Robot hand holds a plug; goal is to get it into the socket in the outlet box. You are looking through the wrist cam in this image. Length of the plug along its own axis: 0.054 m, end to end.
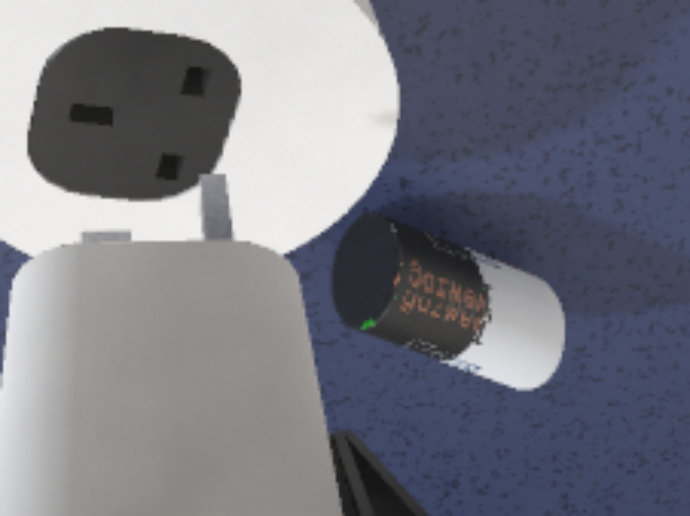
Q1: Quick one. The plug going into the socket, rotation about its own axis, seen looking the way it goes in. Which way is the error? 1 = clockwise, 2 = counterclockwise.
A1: 2
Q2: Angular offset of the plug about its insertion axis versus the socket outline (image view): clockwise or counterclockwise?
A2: counterclockwise
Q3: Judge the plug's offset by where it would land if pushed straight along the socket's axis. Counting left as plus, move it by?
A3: 2 mm
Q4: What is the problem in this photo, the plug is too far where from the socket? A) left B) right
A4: B
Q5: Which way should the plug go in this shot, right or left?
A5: It should go left.
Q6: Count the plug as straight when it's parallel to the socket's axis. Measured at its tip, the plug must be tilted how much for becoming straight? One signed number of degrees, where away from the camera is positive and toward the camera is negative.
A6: -2°
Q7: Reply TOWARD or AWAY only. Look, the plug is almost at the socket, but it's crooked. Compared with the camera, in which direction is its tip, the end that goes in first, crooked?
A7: AWAY
